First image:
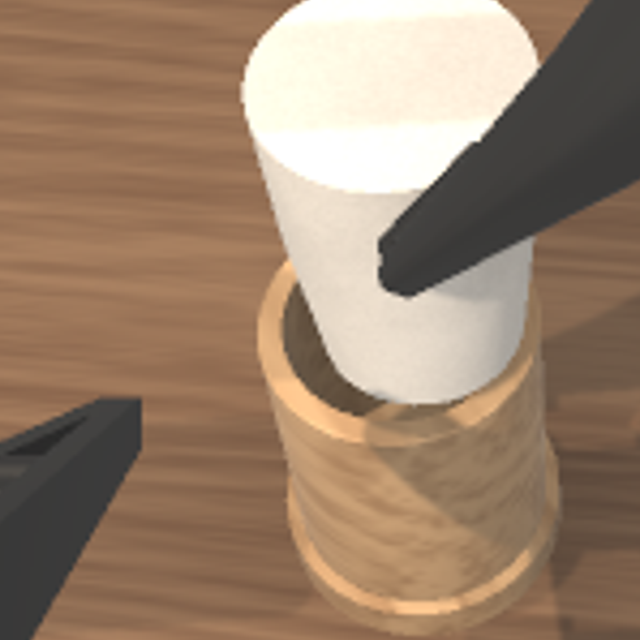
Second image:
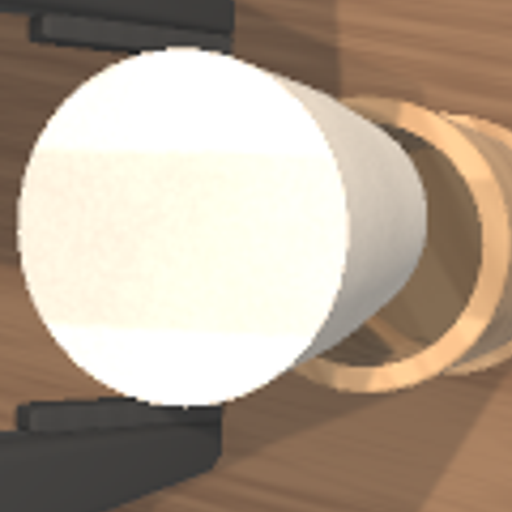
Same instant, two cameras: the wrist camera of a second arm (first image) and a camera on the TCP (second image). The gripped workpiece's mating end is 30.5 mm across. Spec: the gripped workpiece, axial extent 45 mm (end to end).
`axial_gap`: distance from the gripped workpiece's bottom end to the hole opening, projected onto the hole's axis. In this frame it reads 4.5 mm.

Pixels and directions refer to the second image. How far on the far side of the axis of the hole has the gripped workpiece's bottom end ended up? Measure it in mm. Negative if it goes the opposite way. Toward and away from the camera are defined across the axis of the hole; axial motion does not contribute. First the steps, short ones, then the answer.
The second image: leading end at (324, 217), hole at (361, 244)
The first image: leading end at (423, 319), hole at (398, 319)
Let g be the gap along the axis, d the offset away from the second image's camera, and s the offset downward in the second image
s ≈ -3.2 mm
In the second image it looks 4.6 mm out along the axis: 0.28 g + 0.96 d + 0.03 s = 4.6
In the first image it looks -0.4 mm out along the axis: 0.56 g - 0.1 d + 0.83 s = -0.4
Solving: g = 4.7 mm, d = 3.5 mm
Answer: 3.5
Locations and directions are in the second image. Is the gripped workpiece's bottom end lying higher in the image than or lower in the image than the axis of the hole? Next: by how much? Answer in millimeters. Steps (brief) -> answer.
Leading end at (324, 217), hole at (361, 244)
Gap along the axis ≈ 4.5 mm
Pushed straight in, it lands at (335, 218)
Its miss has a component of 25.3 px toward the top of the picture
Scale that way ≈ 7.95 px/mm
Offset = 25.3 / 7.95 = 3.2 mm
Answer: Higher, 3.2 mm
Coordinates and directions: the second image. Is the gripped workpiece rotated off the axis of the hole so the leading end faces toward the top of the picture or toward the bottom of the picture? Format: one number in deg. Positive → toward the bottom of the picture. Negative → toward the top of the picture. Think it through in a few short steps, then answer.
Leading end at (324, 217)
30 mm back along its center line: (236, 223)
If it were straight, that would be at (234, 212)
The difference has a component of 11.3 px toward the bottom of the picture
At about 9.87 px/mm, that's 11.3 / 9.87 = 1.1 mm
Its tail end leans asin(1.1 / 30) = 2° that way, so its leading end points toward the top of the picture
Answer: -2
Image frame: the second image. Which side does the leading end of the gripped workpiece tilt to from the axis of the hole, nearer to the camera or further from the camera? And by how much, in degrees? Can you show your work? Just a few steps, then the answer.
If it were straight, the gripped workpiece would be seen about 18° from end-on
It's seen about 17° from end-on
Its tail end leans 18 - 17 = 1° nearer to the camera, so its leading end points further from the camera
Answer: Further, 1°
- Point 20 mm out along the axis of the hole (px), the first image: (385, 229)
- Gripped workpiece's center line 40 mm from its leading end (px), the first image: (395, 109)
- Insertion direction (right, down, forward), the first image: [0.02, 0.60, 0.80]
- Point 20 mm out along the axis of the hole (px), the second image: (311, 244)
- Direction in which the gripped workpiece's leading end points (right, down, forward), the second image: [0.28, -0.02, 0.96]
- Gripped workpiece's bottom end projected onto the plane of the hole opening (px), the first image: (426, 338)
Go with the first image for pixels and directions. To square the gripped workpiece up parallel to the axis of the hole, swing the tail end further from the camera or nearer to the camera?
Nearer
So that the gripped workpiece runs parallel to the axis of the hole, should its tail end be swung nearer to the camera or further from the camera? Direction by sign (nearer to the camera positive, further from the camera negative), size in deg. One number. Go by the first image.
2
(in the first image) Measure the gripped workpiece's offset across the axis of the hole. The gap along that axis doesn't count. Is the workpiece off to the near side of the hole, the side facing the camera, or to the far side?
near
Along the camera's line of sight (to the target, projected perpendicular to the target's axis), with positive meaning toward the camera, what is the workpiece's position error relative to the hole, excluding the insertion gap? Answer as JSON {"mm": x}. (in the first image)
{"mm": 3.5}
